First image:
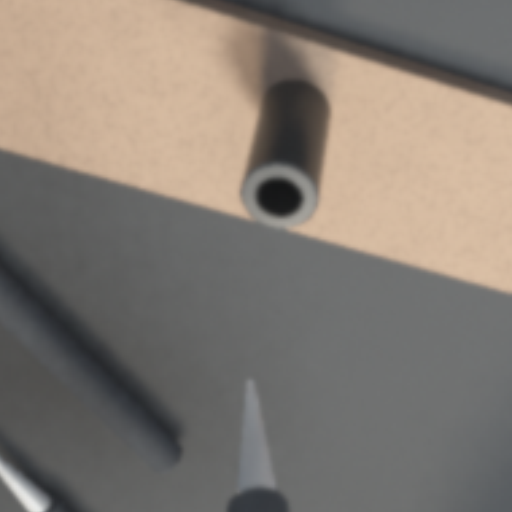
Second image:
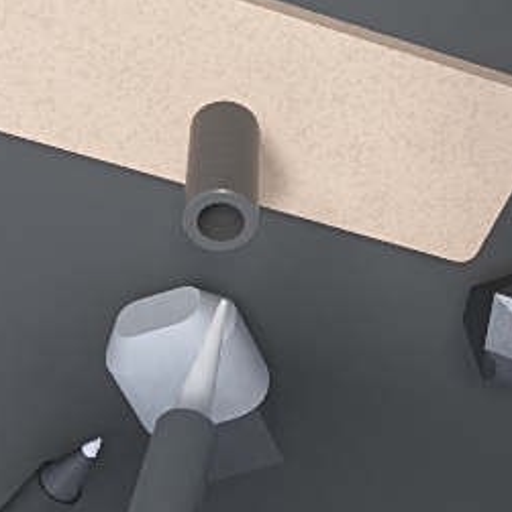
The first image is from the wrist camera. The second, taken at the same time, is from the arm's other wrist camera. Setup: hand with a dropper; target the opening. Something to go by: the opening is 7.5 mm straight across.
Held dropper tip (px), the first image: [250, 382]
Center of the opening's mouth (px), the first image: [279, 197]
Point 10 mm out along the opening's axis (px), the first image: [272, 235]
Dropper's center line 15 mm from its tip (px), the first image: [254, 458]
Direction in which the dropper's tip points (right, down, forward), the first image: [-0.16, -0.61, 0.77]
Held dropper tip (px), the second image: [223, 302]
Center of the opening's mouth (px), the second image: [220, 222]
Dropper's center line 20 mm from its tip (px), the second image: [193, 408]
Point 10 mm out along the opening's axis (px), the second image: [218, 261]
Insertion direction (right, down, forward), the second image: [-0.01, -0.61, 0.79]
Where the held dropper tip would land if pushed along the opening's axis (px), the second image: [229, 169]
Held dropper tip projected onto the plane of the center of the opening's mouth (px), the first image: [275, 250]

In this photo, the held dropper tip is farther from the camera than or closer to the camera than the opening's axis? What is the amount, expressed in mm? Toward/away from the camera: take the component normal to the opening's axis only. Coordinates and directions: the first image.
9.8 mm farther

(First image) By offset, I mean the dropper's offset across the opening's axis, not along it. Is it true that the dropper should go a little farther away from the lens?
No

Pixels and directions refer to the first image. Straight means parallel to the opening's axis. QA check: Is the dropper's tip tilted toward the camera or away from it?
The tip is tilted 3° away from the camera.

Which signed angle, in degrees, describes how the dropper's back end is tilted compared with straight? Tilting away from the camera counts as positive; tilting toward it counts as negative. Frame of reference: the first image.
-3°
